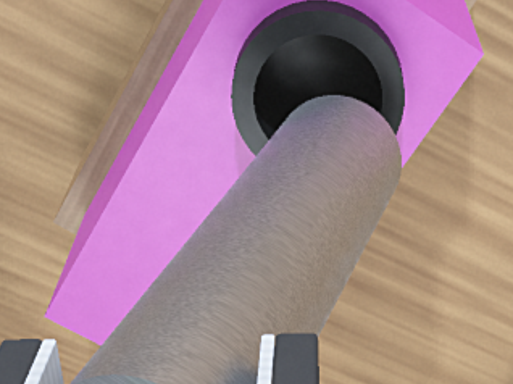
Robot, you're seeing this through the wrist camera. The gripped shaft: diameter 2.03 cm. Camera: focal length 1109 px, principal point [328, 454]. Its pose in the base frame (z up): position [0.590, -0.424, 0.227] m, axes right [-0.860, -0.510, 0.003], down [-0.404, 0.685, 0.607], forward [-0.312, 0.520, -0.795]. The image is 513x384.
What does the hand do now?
Swing the gripped shaft's tail end 15° right, pivoting on its tip. Shift the gripped shaft 3 mm left and 6 mm closer to the camera. Then push it straight in.
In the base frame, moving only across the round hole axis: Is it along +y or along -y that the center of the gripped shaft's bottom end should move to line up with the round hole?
-y
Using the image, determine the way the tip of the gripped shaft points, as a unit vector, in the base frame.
[-0.23, -0.12, -0.97]
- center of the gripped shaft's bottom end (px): [338, 159]
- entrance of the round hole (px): [318, 100]
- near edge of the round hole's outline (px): [317, 34]
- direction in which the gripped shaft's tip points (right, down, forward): [0.25, -0.58, 0.77]
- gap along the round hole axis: 10 mm
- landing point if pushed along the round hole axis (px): [338, 135]
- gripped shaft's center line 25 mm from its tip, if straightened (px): [340, 229]
